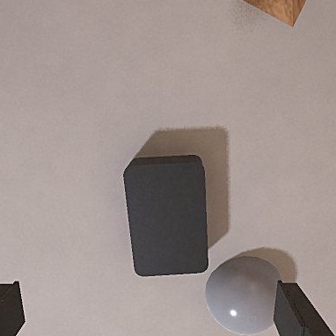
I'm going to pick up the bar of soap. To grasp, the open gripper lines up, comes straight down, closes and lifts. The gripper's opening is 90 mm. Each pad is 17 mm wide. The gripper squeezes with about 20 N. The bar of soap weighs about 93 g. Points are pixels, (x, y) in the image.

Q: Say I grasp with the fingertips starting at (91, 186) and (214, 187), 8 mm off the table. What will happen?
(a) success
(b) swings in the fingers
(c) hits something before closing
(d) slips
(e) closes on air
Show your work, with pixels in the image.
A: Way in: clear.
The fingers overlap it by 17 mm from their tips.
Width at the pads: 57 mm
Once gripped, the pads press on it about 5° from head-on.
Weight: about 93 g
Center of mass: (168, 215), 21 mm horizontally from the middle of where it's gripped
The pads can hold that.
Answer: a
